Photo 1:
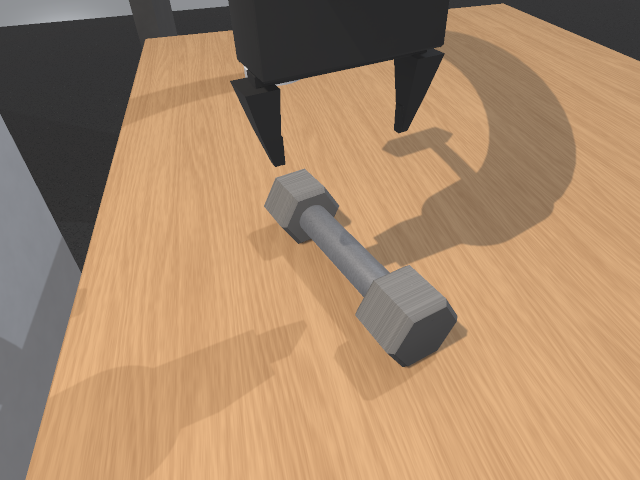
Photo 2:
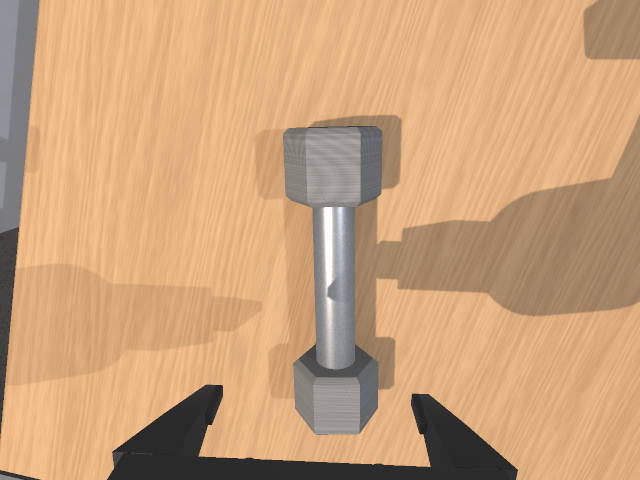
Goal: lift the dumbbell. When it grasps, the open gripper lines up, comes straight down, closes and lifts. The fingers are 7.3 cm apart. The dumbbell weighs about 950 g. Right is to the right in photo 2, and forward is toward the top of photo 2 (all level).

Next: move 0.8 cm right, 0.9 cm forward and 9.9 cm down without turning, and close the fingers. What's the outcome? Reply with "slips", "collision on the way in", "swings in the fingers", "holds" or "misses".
holds

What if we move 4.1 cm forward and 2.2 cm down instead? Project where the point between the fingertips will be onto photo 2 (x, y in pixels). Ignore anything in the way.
[318, 274]

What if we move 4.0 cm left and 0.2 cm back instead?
[214, 396]
